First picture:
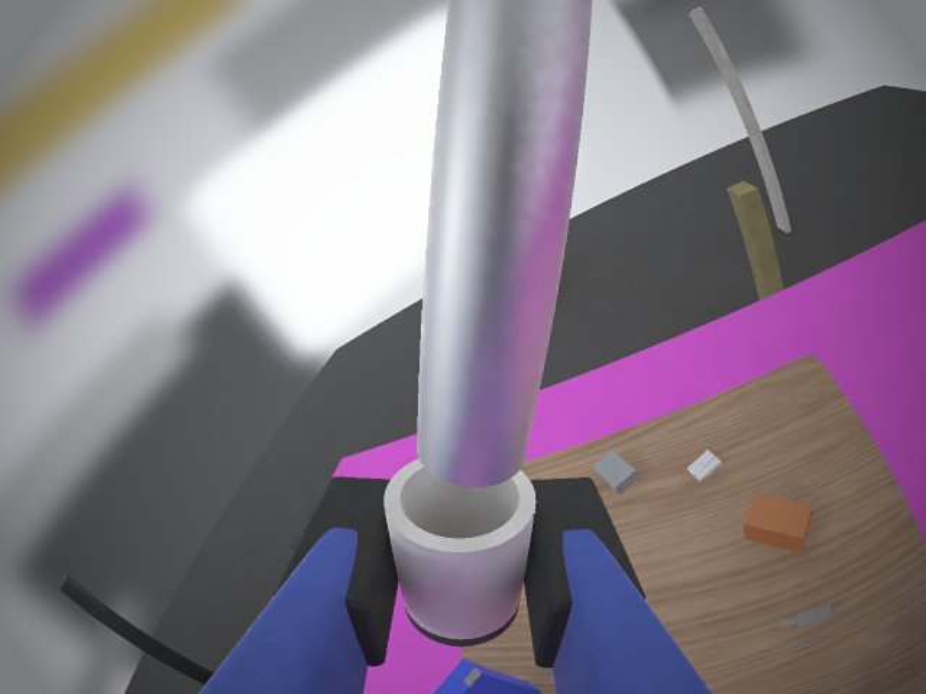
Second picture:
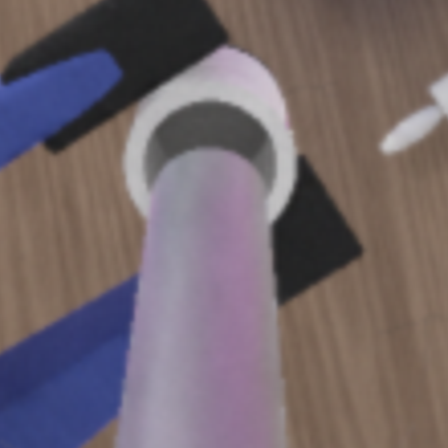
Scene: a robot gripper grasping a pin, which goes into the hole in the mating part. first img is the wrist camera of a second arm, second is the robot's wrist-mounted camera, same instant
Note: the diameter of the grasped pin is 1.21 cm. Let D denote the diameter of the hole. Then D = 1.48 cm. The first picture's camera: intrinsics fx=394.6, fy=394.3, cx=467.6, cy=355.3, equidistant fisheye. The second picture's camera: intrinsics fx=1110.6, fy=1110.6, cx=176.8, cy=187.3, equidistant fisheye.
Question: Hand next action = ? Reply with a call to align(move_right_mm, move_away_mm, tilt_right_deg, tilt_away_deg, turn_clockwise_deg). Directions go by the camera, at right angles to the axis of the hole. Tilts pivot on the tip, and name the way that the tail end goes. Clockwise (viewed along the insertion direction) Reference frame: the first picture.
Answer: align(-1.3, 0.8, -5, 4, 0)
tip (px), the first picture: (470, 454)
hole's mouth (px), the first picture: (459, 494)
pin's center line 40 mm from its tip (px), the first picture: (515, 57)
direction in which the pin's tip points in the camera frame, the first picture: [-0.09, 0.90, 0.43]
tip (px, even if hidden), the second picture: (209, 199)
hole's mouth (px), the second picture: (210, 165)
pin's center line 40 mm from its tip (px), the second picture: (202, 431)
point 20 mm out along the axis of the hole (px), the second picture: (208, 228)
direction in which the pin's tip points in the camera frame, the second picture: [0.04, -0.41, 0.91]
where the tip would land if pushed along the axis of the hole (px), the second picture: (210, 179)
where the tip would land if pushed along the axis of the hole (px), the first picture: (470, 498)
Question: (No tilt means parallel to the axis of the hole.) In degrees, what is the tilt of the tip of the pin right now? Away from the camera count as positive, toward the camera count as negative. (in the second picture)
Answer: -6°
